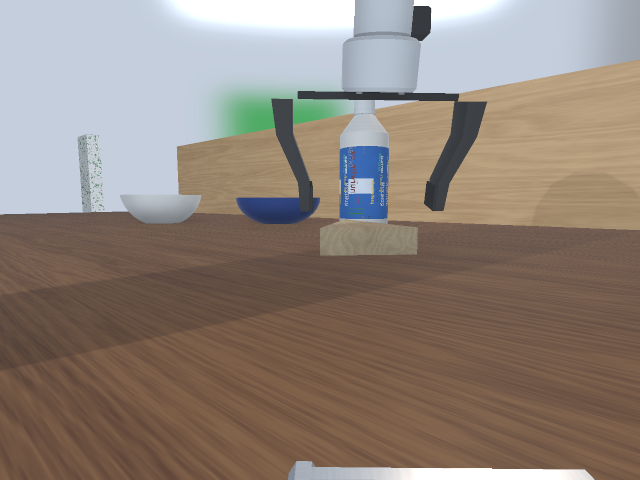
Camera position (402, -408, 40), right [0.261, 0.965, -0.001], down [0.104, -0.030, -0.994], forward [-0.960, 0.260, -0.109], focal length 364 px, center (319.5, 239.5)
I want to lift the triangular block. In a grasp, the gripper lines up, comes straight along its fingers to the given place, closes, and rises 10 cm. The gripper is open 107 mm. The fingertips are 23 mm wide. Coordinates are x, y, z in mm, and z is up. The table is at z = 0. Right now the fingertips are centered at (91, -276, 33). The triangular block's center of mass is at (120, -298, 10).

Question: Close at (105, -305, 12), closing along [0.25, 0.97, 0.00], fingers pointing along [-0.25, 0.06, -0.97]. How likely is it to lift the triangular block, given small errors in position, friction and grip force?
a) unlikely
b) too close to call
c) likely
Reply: c
